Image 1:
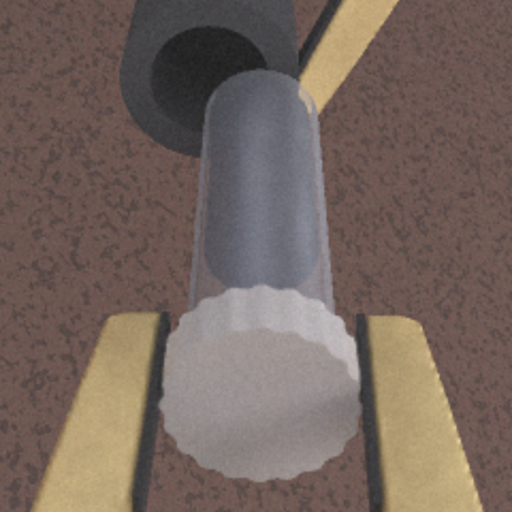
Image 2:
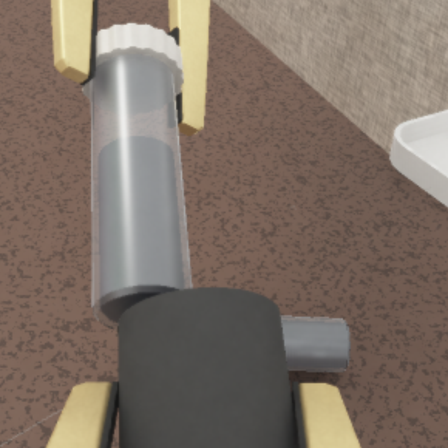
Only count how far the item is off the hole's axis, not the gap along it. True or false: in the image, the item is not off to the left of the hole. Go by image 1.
True
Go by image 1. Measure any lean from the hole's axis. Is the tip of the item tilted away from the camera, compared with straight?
No
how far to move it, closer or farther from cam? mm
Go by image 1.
closer, 5 mm
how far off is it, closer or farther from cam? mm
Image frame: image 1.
farther, 5 mm
